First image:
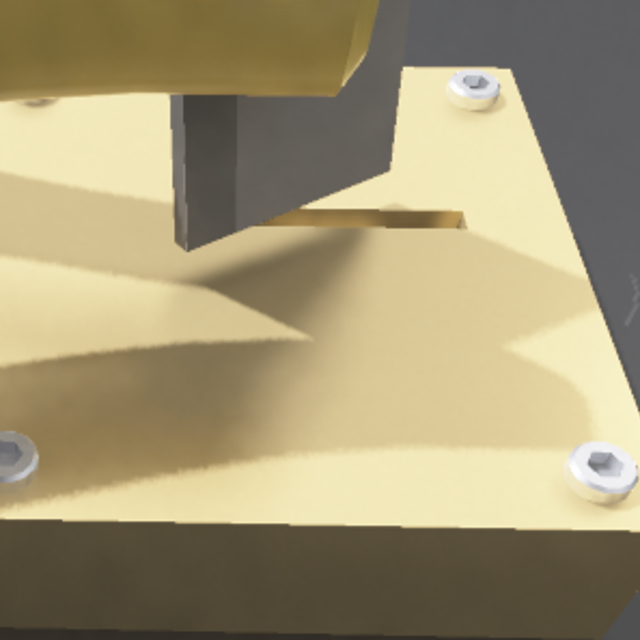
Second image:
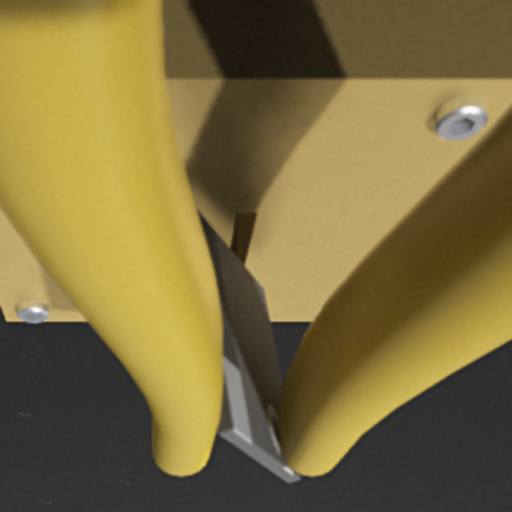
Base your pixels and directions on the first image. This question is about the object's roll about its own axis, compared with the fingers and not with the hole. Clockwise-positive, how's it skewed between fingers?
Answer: -29.4°
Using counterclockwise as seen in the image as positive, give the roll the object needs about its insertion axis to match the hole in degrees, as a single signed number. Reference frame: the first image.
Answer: -29.1
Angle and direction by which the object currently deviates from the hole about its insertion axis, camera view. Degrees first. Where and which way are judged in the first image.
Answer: 29.1° counterclockwise
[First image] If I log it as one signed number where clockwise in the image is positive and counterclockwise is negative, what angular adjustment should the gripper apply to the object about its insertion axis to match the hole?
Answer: 29.1°
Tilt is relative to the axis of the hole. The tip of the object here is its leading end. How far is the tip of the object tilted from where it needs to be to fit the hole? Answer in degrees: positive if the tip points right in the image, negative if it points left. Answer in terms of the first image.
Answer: +7.7°
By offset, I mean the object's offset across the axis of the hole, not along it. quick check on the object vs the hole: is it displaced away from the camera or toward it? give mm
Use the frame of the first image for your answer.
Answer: toward the camera, 4.0 mm
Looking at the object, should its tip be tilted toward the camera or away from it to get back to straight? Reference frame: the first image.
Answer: away
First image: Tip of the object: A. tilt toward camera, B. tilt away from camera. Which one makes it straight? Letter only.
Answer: B
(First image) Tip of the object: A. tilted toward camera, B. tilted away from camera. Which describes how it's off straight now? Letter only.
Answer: A
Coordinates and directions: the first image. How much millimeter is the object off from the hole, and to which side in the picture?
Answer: 5.9 mm to the left
